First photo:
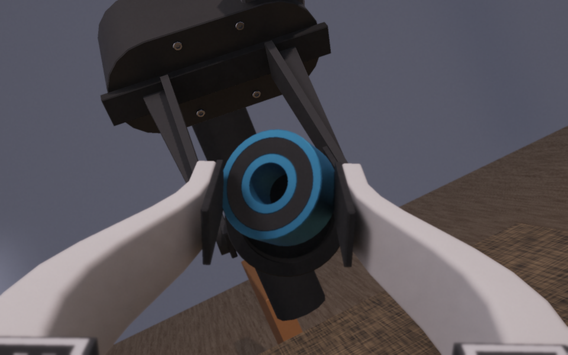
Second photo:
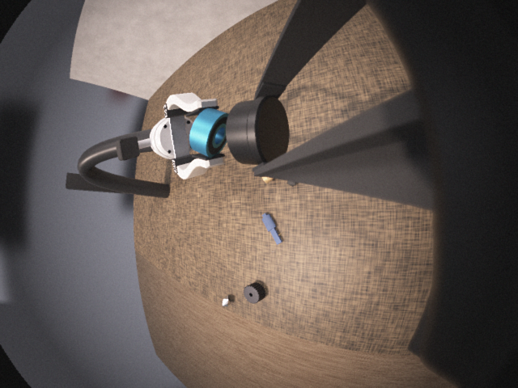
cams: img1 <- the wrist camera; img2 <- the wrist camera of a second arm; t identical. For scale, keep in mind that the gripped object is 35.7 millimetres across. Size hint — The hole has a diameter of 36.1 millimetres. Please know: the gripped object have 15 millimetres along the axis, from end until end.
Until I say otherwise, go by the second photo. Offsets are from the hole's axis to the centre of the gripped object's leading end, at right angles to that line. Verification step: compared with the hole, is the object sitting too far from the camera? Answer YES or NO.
NO
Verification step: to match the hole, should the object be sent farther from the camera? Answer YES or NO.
YES
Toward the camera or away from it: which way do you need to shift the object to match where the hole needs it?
Away
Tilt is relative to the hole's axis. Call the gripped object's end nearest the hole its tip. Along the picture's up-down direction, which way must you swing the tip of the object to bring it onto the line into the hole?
Upward
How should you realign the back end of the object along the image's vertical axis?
Tilt it down
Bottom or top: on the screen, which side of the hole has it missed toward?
bottom
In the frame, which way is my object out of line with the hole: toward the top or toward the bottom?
bottom
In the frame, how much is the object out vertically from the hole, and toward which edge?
1 mm, toward the bottom edge
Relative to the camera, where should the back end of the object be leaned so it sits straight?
Away from the camera
